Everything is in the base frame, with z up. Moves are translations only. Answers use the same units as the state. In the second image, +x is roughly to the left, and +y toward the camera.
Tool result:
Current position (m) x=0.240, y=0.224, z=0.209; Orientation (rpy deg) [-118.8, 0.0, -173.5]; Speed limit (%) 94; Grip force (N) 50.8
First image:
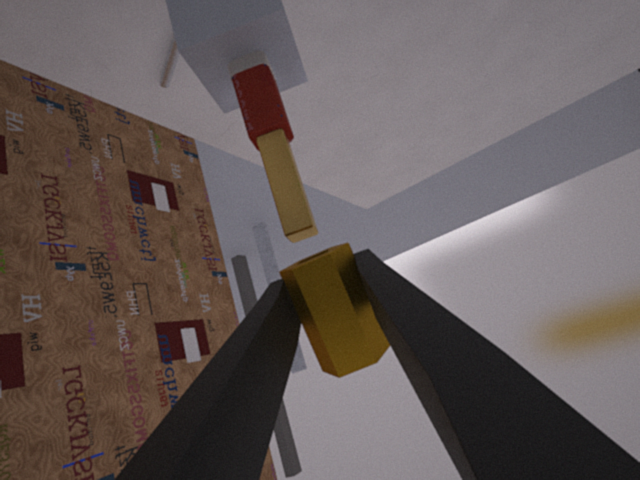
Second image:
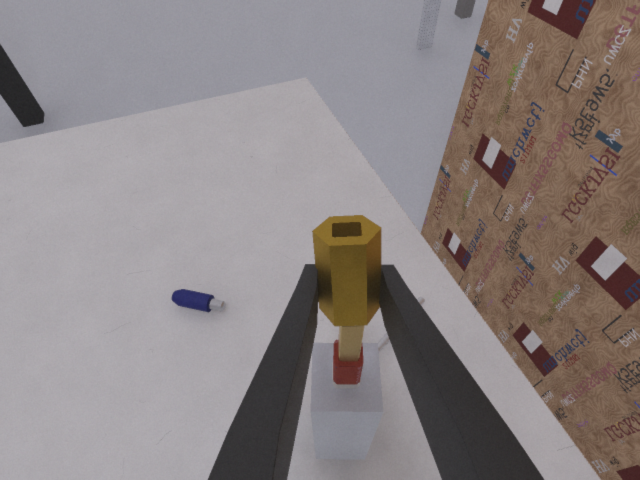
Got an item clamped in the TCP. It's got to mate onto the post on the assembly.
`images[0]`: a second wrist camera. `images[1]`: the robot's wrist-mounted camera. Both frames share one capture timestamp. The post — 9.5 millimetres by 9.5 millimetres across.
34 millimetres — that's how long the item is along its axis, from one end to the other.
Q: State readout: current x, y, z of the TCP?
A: x=0.240, y=0.224, z=0.209
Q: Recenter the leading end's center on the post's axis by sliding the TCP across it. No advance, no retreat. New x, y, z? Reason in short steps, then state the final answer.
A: Now at x=0.240, y=0.224, z=0.209
Move by x=-0.001, y=-0.002, z=0.000
x: 0.240 - 0.001 = 0.239
y: 0.224 - 0.002 = 0.222
z: 0.209 + 0.000 = 0.209
Answer: x=0.239, y=0.222, z=0.209
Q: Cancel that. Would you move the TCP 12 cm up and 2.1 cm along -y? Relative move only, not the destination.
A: x=0.000, y=-0.021, z=0.120
